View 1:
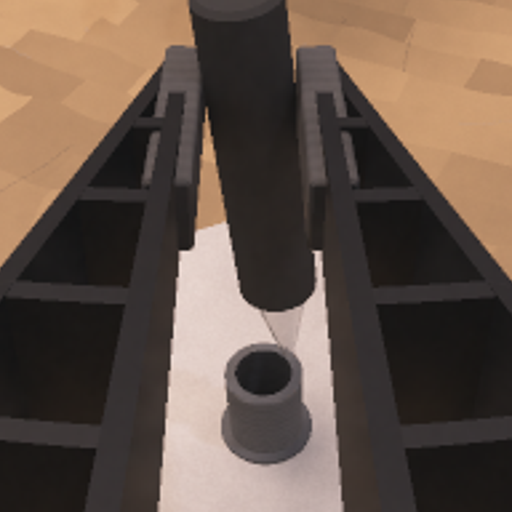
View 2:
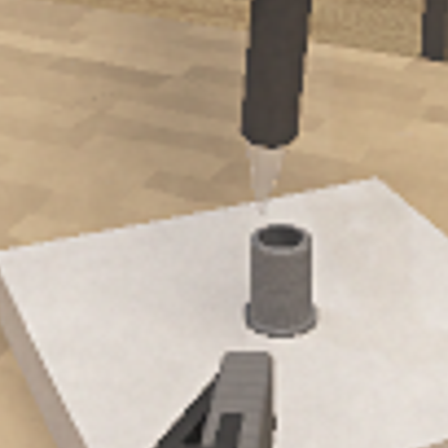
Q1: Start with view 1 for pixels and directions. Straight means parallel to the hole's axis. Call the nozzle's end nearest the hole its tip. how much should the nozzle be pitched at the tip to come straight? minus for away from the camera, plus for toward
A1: -3°
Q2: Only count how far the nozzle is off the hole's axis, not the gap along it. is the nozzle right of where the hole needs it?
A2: yes
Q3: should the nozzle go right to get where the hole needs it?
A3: no
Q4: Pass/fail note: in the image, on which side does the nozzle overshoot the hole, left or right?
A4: Right
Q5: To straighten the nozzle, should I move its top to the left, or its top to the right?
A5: Top to the right
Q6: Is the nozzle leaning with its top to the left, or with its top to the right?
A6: Top to the left
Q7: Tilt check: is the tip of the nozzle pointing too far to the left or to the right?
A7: right
